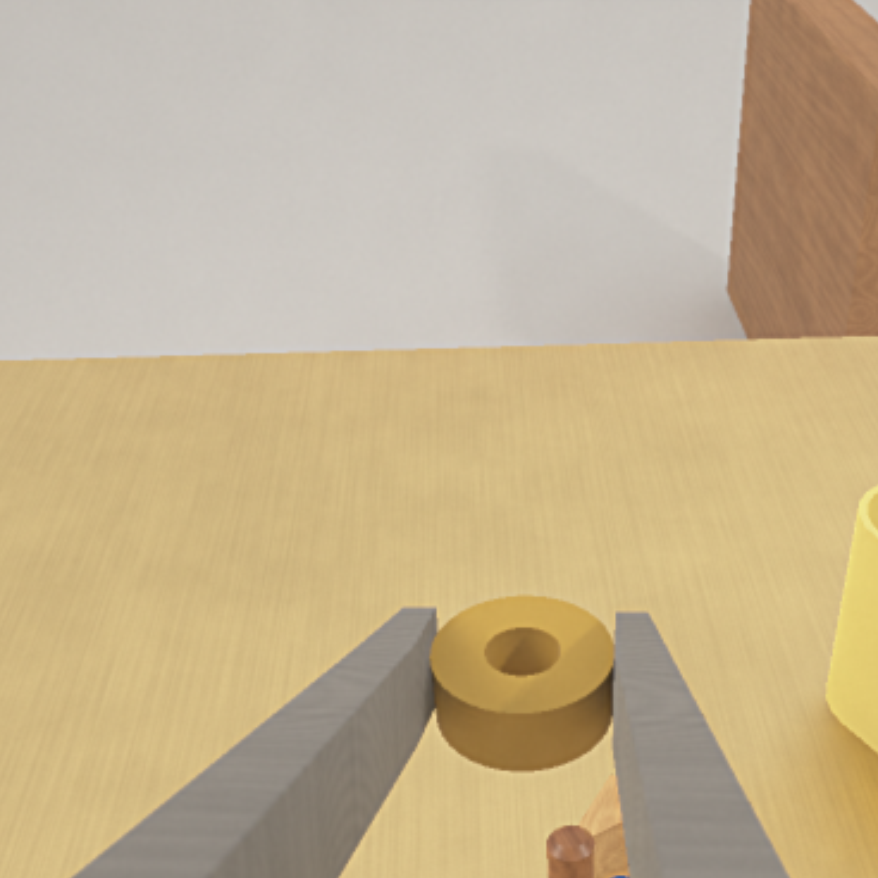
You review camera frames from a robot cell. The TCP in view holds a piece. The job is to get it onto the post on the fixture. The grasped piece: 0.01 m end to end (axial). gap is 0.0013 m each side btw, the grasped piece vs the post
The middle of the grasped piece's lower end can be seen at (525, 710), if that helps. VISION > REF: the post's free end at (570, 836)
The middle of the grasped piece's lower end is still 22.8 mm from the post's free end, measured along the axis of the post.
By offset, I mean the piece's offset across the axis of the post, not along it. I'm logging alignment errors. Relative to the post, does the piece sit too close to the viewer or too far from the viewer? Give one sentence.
It sits too far from the viewer.
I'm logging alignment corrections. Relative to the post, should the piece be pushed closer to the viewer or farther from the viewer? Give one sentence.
It should be pushed closer to the viewer.
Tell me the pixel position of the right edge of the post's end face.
(585, 836)
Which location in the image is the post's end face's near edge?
(571, 848)
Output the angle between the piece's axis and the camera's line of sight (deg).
48°
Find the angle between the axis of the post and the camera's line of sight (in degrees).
41°
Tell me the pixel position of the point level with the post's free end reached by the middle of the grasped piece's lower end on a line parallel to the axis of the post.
(530, 827)
